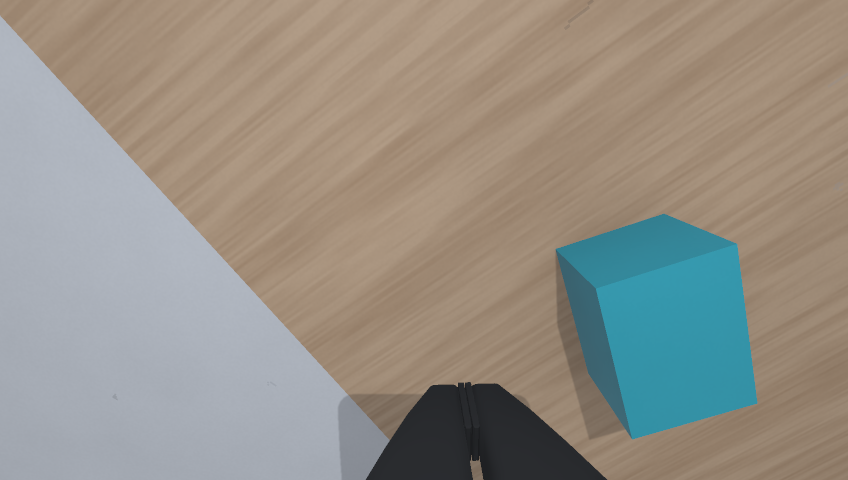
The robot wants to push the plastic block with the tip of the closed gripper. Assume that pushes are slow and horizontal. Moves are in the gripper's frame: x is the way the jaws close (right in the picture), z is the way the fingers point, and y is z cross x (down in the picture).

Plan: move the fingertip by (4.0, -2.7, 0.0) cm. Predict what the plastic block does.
It slides, and turns clockwise by about 50° (seen from above).

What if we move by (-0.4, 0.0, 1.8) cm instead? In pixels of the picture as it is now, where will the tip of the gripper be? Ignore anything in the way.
(441, 354)
